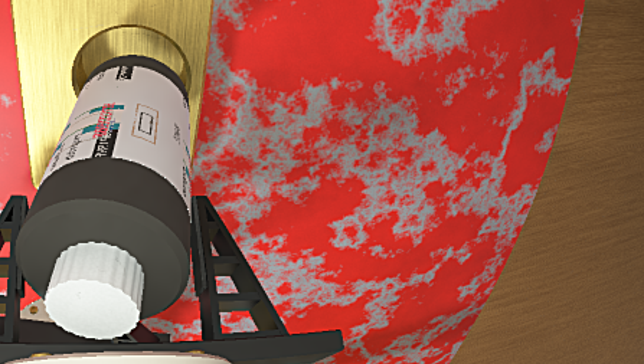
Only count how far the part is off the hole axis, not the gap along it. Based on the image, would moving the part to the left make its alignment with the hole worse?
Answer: No
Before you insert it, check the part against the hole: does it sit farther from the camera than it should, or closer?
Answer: Farther
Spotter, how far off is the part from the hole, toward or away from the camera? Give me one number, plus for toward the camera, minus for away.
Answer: -5 mm
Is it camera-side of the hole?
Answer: No.
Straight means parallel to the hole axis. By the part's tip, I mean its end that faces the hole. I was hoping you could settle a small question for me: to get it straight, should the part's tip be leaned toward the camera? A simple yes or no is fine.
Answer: Yes
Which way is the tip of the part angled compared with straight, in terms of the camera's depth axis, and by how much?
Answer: Away from the camera, 4°
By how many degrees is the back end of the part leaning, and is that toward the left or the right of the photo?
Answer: 4°, toward the left.
